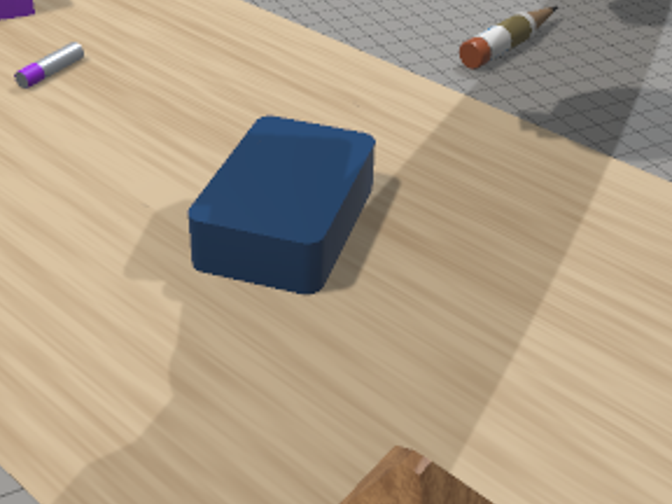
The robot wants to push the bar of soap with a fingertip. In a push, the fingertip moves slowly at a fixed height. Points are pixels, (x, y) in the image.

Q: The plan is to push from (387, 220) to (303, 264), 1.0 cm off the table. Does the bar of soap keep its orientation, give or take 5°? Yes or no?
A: No
